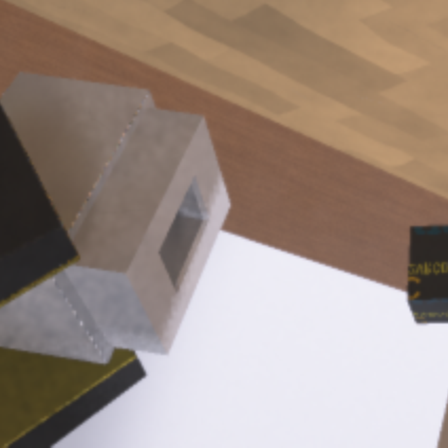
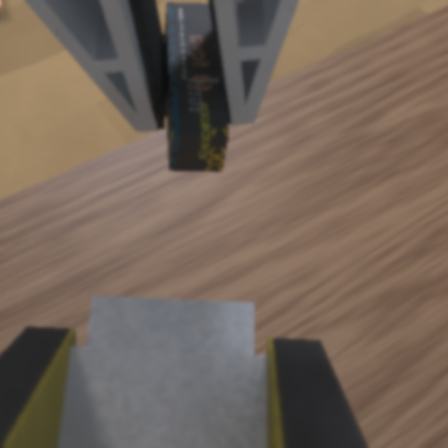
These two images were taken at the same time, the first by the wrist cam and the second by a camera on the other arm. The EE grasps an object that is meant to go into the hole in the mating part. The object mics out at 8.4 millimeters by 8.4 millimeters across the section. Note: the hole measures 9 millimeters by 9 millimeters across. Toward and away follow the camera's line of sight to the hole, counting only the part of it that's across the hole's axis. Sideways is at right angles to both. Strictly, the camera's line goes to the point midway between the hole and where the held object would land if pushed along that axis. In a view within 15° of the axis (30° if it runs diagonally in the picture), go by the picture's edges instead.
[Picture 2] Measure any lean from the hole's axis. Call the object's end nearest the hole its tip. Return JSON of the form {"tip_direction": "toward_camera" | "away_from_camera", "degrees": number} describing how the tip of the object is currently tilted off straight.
{"tip_direction": "toward_camera", "degrees": 8.1}
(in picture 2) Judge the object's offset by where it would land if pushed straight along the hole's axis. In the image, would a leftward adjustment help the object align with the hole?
Yes
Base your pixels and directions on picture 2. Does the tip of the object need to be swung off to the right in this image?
No.
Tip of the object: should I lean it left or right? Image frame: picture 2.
Left.
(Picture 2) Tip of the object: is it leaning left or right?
Right.
